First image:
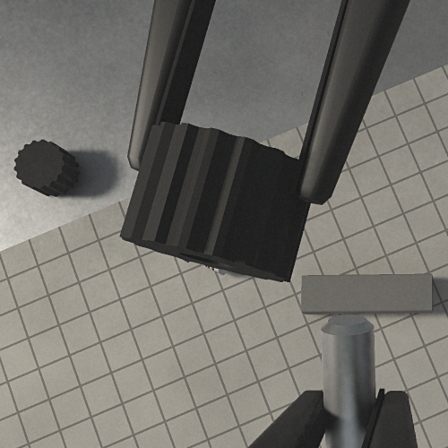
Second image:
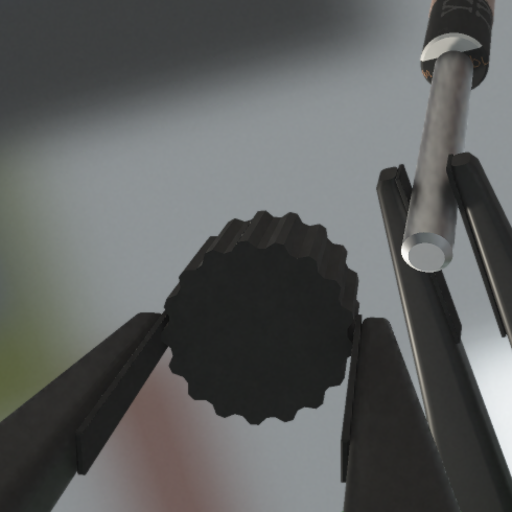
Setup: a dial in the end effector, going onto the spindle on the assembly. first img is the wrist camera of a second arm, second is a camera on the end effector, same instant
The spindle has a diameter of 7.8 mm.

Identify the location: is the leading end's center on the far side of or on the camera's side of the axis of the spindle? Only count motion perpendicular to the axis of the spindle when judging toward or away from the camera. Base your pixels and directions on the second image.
Far side

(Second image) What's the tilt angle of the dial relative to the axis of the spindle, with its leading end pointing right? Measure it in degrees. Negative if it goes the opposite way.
-1

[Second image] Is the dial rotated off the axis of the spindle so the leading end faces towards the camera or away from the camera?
Away

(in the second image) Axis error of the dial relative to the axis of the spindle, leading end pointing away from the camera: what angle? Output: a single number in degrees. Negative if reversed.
+25
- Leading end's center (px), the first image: [207, 260]
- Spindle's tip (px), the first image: [347, 319]
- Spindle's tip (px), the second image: [426, 257]
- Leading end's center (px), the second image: [274, 293]
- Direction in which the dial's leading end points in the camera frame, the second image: [0.04, -0.22, 0.98]
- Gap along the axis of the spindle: 8.0 mm
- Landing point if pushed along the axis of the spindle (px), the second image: [285, 258]
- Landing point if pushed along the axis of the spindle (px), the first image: [210, 311]
